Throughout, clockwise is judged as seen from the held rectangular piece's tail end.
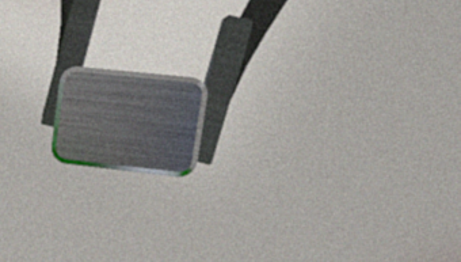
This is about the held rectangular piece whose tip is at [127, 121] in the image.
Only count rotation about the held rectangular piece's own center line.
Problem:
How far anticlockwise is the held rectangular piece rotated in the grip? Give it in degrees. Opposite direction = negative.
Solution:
-7
